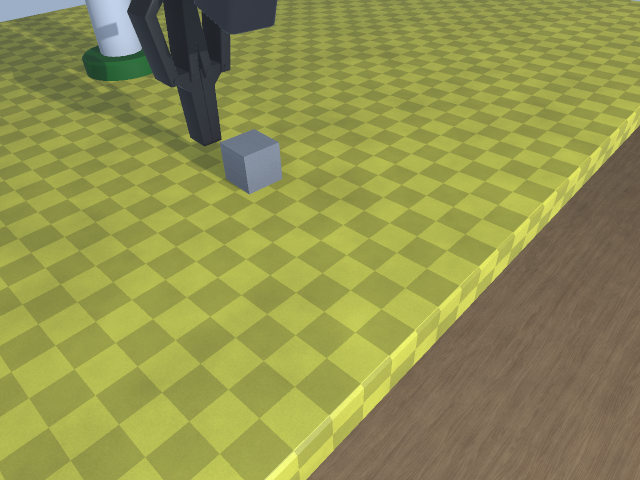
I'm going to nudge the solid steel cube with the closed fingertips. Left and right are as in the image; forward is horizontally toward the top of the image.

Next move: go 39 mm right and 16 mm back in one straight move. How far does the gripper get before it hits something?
About 25 mm
